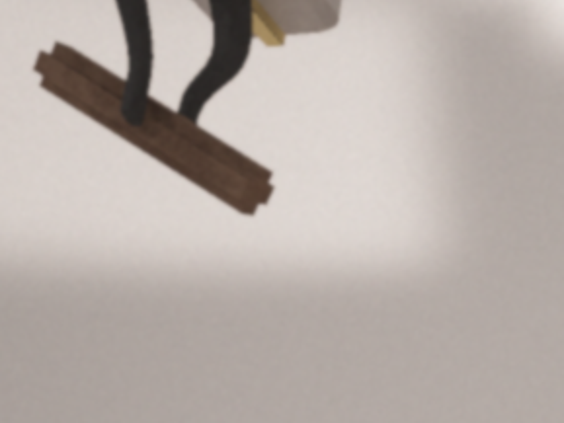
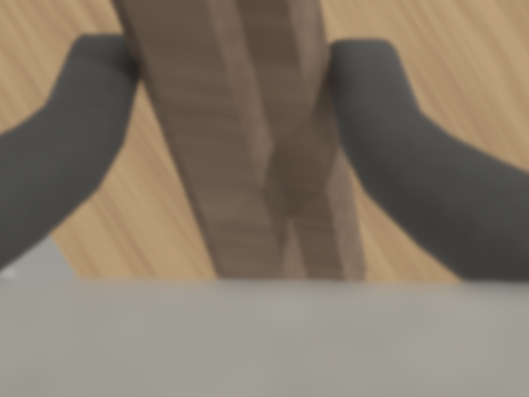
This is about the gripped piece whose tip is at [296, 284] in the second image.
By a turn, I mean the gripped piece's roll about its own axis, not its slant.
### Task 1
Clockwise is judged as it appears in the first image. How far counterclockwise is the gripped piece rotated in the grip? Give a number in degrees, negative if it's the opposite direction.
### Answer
16
